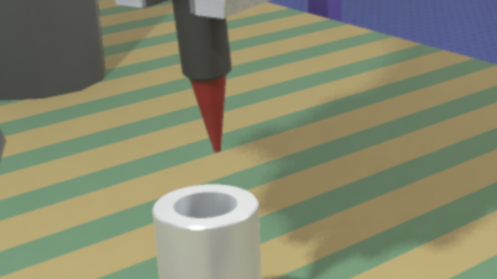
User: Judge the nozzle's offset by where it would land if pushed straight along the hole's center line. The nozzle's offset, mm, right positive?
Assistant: 4 mm
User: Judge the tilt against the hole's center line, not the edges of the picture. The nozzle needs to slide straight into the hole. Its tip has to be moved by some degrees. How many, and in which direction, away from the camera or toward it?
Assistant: 4 degrees, toward the camera.
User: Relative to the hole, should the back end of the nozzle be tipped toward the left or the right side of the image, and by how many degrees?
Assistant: Toward the right side, 3 degrees
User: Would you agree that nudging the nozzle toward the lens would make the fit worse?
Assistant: Yes
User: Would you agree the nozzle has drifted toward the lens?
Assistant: Yes
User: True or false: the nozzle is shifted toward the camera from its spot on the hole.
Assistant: True
